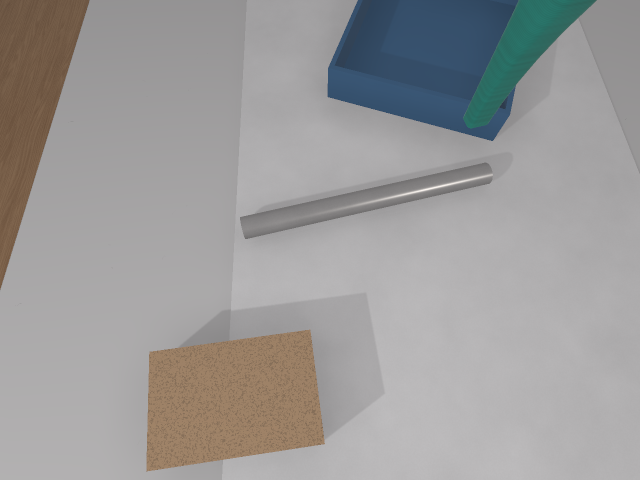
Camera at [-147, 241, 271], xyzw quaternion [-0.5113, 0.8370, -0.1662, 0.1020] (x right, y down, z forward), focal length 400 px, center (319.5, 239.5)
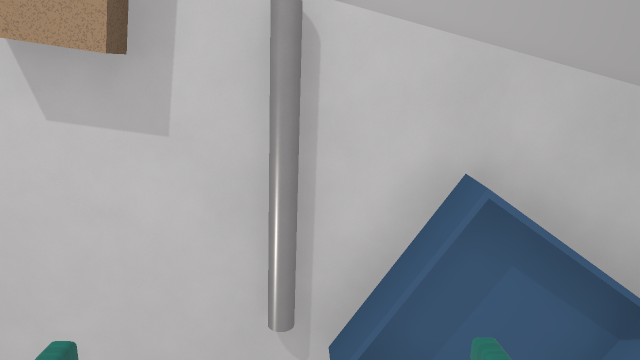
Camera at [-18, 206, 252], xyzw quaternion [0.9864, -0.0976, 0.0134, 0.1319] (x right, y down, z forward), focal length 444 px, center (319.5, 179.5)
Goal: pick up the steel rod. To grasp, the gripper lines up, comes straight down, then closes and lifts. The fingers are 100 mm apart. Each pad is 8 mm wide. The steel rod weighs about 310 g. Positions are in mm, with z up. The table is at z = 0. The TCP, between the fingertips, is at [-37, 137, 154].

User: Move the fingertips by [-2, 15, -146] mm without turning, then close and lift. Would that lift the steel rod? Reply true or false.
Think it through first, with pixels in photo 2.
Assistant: Open fingertips: [190, 165] and [368, 167]
Their height above the table: 7 mm
Way in: clear.
The fingers overlap it by 9 mm from their tips.
Width at the pads: 16 mm
Once gripped, the pads press on it head-on.
Weight: about 310 g
Center of mass: [283, 177], 7 mm horizontally from the middle of where it's gripped
The pads can hold that.
Answer: true

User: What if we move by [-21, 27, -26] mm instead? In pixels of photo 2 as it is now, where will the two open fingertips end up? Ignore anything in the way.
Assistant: [18, 231] and [360, 233]

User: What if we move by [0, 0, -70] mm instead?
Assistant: [160, 241] and [406, 242]

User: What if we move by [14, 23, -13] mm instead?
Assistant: [124, 236] and [494, 237]
